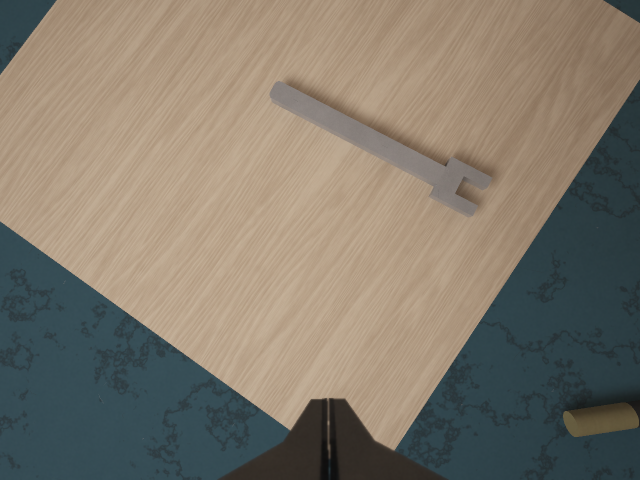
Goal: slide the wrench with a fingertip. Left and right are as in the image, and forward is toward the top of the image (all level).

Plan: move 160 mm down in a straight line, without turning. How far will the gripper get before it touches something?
About 144 mm
